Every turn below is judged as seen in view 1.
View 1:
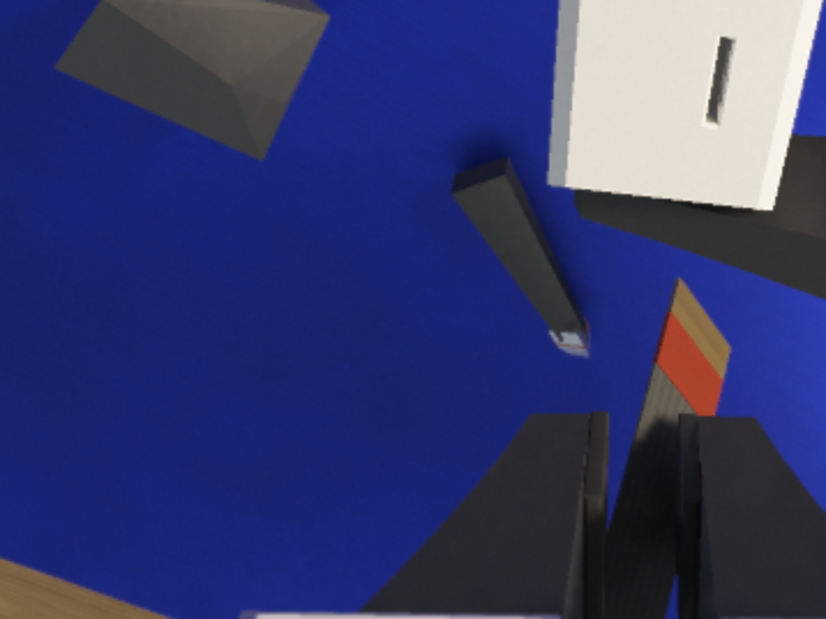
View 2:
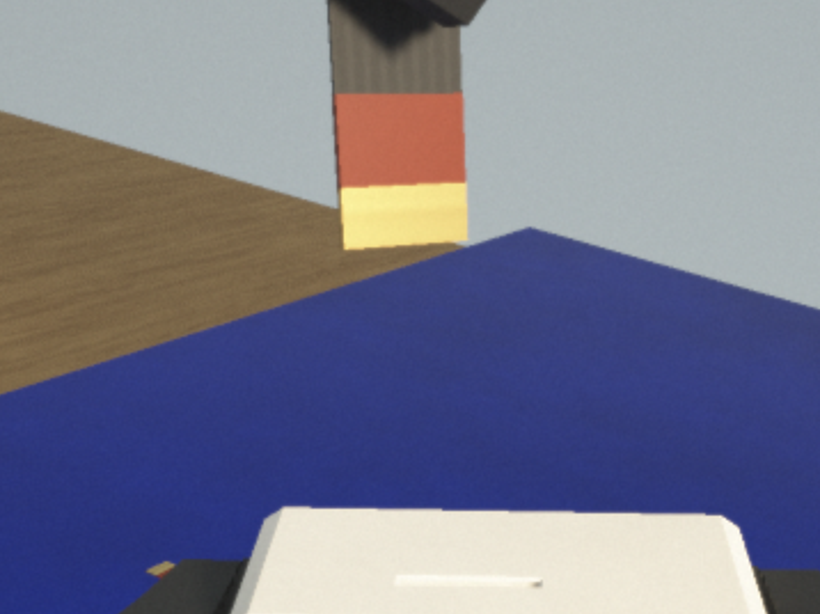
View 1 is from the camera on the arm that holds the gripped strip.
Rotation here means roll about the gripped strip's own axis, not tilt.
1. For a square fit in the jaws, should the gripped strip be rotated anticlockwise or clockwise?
Clockwise
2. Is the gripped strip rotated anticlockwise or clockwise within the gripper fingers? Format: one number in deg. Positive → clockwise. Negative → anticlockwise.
-31
